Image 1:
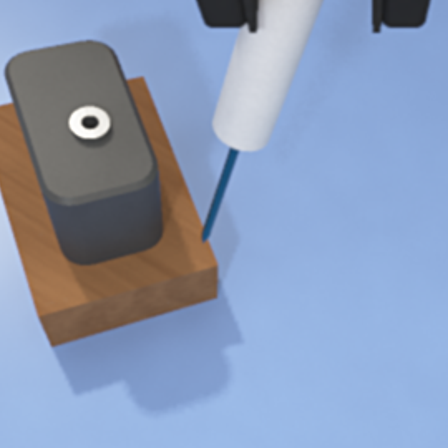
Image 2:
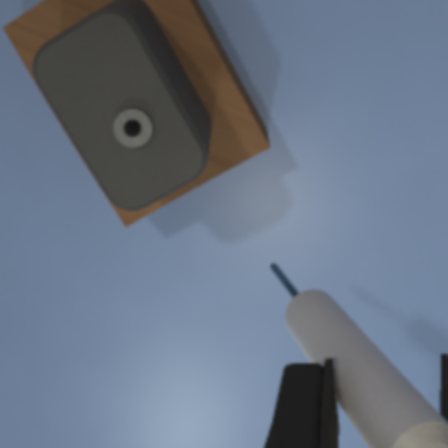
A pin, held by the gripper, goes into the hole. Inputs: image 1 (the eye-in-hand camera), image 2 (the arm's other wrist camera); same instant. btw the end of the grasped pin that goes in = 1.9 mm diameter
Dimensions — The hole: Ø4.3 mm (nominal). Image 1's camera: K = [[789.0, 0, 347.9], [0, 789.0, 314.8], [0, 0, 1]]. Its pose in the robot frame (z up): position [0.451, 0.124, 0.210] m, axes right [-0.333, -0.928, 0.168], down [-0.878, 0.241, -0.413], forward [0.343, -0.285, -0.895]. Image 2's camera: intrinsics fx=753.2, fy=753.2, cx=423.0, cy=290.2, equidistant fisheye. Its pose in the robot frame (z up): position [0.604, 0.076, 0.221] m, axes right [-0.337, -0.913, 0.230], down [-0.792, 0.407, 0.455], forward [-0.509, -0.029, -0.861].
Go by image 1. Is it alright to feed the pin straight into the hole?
No. Swing the pin's tail end 12° left and 5° toward the camera, pivoting on its tip. Shift the pin 21.5 mm left and 39.0 mm away from the camera. Then guide it straight in.
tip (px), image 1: [203, 242]
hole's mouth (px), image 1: [89, 122]
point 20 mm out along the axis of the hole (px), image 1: [78, 62]
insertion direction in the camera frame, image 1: [-0.17, 0.41, 0.90]
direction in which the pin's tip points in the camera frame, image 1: [-0.34, 0.50, 0.79]
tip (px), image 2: [271, 263]
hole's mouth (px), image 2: [132, 128]
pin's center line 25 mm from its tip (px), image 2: [298, 298]
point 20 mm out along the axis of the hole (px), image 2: [120, 153]
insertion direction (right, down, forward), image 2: [-0.23, -0.45, 0.86]
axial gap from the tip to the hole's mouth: 7.8 mm
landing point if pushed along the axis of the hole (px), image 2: [269, 250]
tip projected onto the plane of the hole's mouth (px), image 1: [202, 259]
